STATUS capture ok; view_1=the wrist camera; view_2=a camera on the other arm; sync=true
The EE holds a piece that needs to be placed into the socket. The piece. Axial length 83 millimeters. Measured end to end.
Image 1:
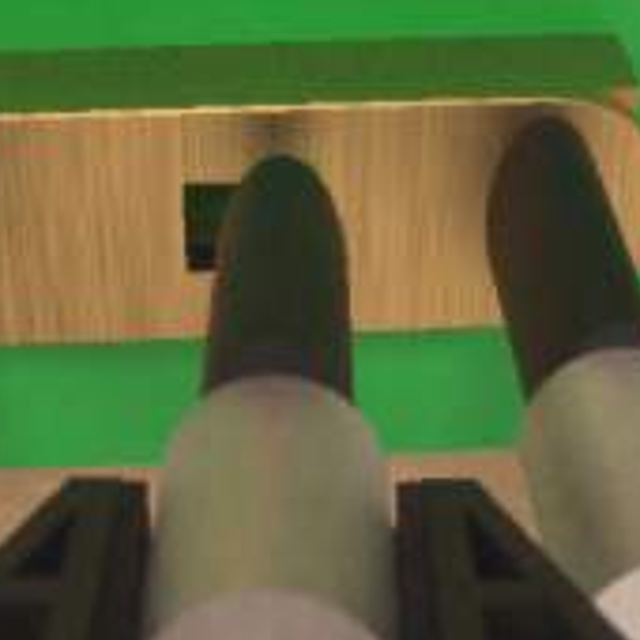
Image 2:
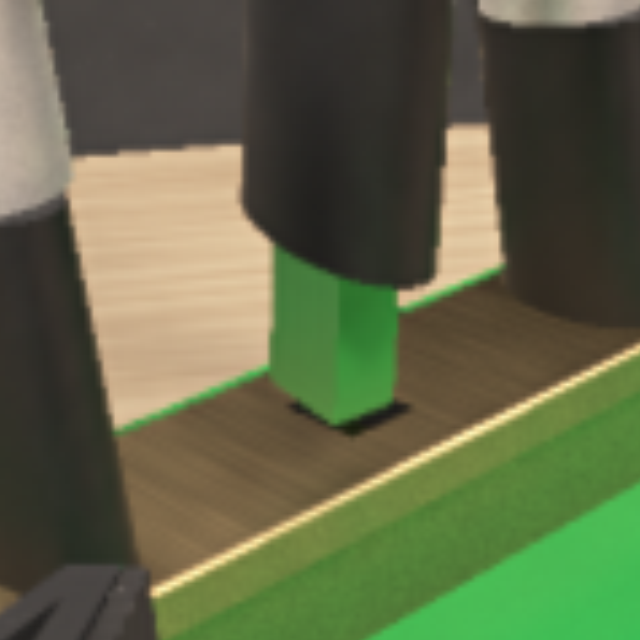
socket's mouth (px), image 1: (222, 227)
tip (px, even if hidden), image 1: (284, 207)
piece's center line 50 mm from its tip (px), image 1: (276, 453)
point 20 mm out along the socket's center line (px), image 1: (226, 337)
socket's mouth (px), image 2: (350, 407)
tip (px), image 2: (330, 392)
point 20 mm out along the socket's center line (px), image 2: (325, 238)
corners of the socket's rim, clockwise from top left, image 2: (285, 407), (347, 379), (415, 408), (352, 438)
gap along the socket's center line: 6.7 mm
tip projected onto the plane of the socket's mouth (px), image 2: (339, 449)
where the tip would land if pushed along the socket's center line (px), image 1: (281, 173)
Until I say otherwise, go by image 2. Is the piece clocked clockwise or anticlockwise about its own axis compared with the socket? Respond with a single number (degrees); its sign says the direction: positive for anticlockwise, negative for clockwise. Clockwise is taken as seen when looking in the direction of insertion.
0
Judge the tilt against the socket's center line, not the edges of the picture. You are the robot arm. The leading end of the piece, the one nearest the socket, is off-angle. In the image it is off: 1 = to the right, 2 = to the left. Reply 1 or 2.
2
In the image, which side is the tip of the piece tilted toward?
Left
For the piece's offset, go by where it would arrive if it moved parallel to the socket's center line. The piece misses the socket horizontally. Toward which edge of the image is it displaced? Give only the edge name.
left
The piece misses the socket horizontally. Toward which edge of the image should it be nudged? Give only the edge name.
right
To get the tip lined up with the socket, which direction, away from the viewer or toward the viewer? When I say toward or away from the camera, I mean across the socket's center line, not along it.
away
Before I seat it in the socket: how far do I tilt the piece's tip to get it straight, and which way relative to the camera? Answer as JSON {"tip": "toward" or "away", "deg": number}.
{"tip": "toward", "deg": 7}
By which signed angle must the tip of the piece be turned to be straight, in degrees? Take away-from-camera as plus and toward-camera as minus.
-7°
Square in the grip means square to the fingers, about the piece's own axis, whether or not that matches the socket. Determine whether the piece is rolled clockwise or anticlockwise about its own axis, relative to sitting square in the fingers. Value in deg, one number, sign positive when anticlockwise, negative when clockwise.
0
